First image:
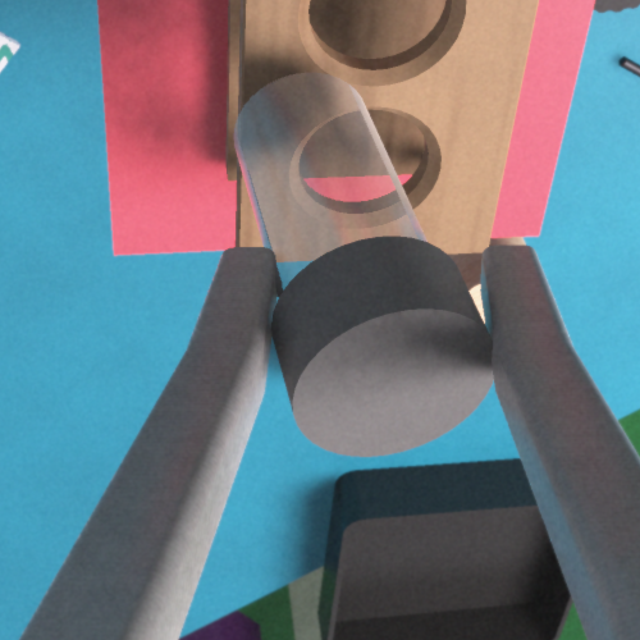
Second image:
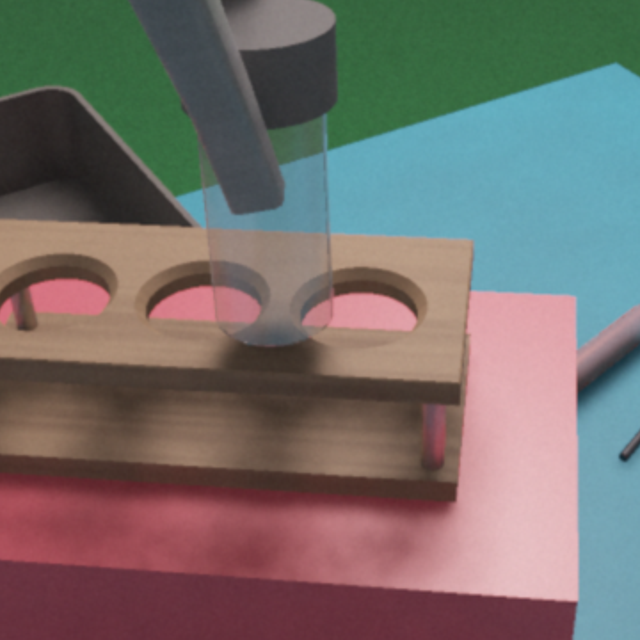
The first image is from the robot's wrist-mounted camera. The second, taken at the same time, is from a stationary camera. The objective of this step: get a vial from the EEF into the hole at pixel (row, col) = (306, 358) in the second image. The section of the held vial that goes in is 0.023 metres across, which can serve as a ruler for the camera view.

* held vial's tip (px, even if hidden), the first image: (300,127)
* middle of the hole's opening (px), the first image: (365,170)
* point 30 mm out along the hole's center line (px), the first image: (396,284)
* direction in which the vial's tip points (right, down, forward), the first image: [-0.25, -0.60, 0.76]
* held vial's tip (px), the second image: (274,317)
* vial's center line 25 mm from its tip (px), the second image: (266,201)
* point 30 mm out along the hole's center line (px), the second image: (354,177)
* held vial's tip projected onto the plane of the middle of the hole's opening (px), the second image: (277,343)
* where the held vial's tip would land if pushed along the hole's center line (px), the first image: (296,105)

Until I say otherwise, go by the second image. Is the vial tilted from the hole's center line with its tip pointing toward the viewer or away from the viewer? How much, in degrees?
5° toward

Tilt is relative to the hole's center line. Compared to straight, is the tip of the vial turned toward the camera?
Yes

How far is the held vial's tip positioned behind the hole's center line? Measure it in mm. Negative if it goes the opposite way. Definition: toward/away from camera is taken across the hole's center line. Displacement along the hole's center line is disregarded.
-11

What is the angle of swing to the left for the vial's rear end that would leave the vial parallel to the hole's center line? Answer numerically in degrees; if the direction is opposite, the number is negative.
0
